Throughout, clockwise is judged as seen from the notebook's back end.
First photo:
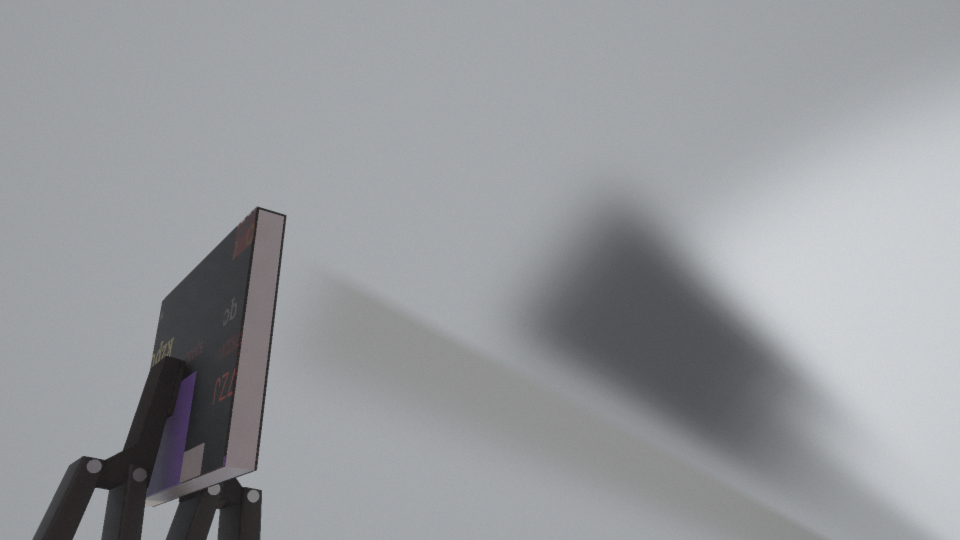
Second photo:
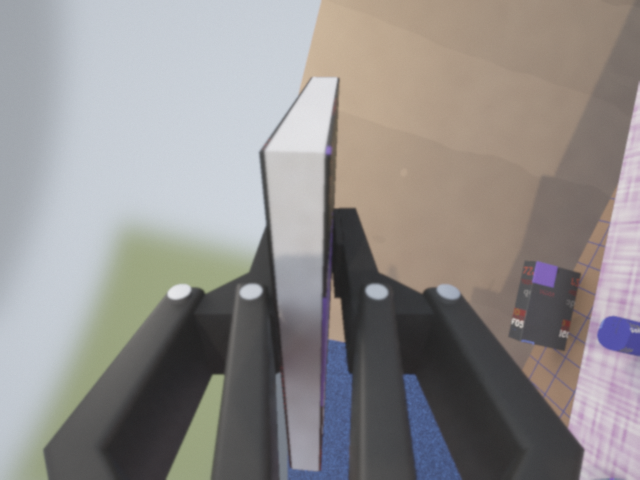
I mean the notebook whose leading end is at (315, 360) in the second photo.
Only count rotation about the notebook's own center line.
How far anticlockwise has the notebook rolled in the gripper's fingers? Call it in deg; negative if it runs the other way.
-4.7
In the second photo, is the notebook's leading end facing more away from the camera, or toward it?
Away
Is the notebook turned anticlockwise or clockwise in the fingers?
Clockwise
